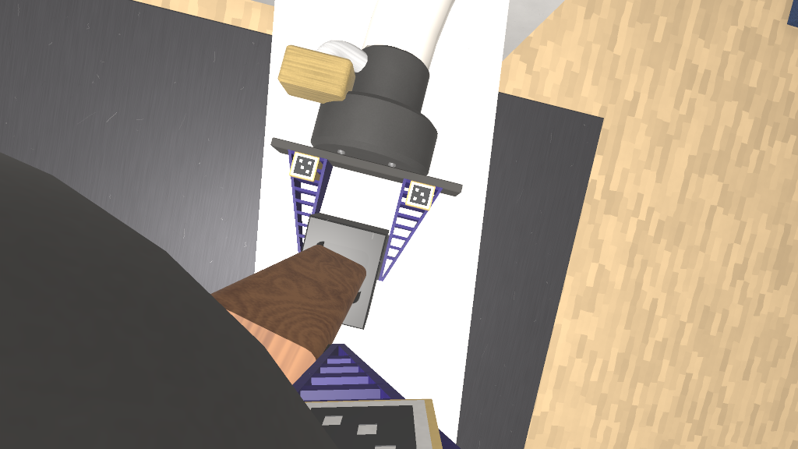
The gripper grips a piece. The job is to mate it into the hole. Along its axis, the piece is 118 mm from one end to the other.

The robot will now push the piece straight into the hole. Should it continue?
Not yet. Twist the piece 13 deg anticlockwise, as seen from its rear end. Then guide it straight in.
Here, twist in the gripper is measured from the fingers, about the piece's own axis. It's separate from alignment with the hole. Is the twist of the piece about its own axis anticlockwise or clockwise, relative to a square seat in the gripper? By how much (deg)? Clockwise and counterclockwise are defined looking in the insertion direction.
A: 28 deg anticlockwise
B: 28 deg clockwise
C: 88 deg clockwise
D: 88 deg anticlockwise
B
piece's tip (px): [328, 282]
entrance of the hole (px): [337, 272]
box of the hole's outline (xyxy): [304, 239, 370, 305]
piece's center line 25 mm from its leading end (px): [317, 293]
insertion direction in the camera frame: [0.02, -0.08, 1.00]
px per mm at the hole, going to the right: 1.6
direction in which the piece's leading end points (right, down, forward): [0.01, -0.06, 1.00]
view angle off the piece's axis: 17 deg
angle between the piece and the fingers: 4 deg
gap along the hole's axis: 0.027 m
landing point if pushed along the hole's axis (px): [337, 272]
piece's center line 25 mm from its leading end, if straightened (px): [317, 295]
